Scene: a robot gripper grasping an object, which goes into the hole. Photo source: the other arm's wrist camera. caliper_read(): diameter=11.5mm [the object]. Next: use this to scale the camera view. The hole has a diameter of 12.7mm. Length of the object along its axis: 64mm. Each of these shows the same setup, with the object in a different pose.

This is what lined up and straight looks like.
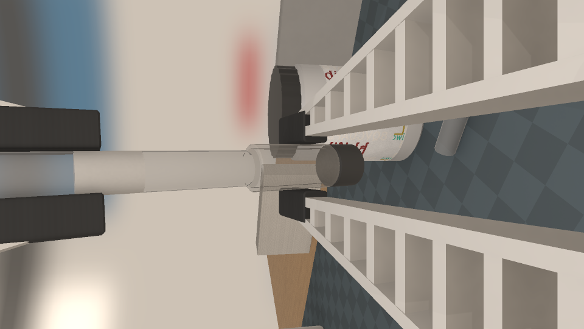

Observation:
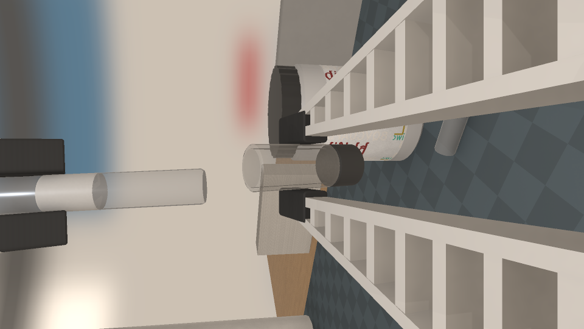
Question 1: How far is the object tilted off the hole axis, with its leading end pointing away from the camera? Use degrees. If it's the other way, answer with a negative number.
-26

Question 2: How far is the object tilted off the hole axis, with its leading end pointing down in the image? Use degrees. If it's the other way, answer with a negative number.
0

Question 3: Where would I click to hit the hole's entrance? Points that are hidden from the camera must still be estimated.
(251, 168)

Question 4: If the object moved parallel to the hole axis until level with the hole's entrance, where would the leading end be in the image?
(242, 184)

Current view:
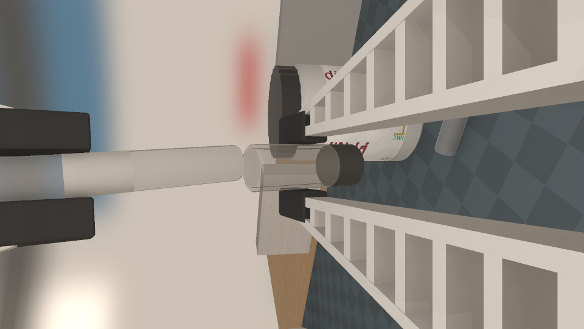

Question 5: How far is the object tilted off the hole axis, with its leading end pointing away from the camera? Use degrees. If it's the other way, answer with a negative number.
0

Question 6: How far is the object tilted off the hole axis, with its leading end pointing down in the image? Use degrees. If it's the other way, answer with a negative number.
-3

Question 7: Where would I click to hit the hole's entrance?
(251, 168)

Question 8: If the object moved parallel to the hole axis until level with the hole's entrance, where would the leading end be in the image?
(247, 162)

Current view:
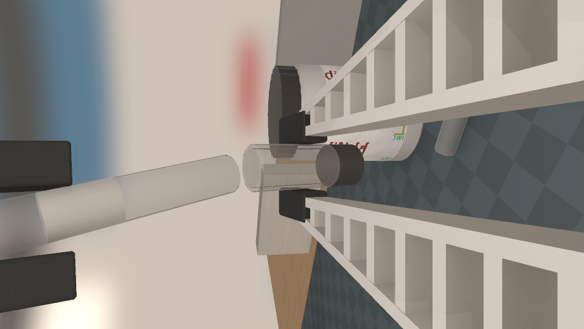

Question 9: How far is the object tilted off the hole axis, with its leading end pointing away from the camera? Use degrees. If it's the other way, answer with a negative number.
6

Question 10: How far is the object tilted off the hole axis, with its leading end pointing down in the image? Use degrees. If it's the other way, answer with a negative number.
-10

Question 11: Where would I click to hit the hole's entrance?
(251, 168)

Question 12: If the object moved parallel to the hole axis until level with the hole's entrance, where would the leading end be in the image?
(258, 172)

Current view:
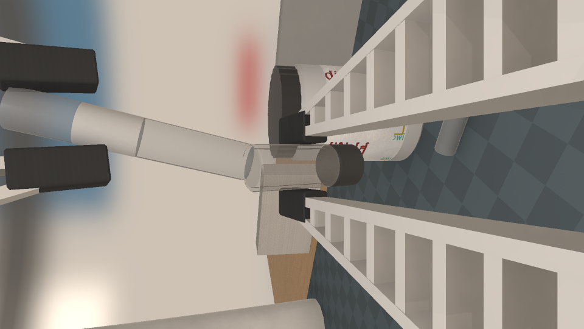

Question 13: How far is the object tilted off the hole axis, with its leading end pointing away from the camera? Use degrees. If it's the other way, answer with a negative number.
-13

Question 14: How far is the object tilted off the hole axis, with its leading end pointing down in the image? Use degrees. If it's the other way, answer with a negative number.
14

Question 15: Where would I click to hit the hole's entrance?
(251, 168)

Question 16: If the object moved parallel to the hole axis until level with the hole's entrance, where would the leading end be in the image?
(256, 162)

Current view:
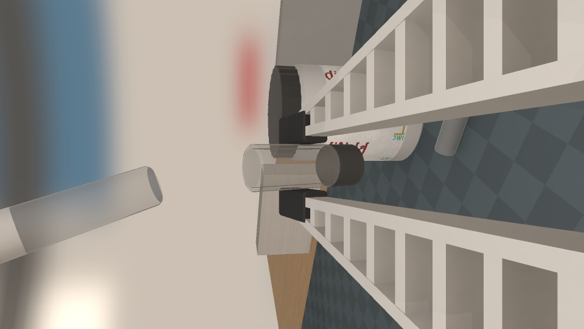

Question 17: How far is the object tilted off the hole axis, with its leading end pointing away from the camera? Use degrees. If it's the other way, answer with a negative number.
3

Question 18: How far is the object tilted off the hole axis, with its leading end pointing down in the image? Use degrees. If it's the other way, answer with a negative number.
-16

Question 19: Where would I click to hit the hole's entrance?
(251, 168)

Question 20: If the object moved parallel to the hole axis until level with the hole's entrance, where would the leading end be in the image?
(253, 179)

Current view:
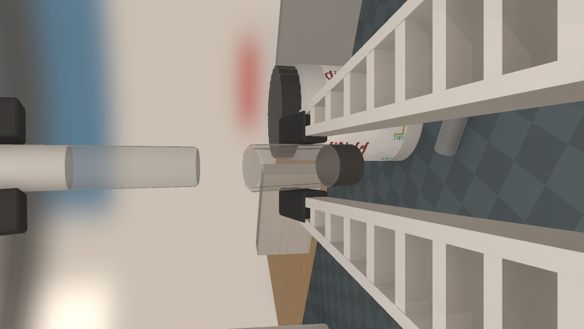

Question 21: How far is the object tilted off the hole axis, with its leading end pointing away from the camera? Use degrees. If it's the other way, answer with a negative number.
-11

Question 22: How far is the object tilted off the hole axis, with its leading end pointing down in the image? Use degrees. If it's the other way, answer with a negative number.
1

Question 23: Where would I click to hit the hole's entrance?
(251, 168)

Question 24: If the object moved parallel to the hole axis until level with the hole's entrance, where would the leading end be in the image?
(256, 164)
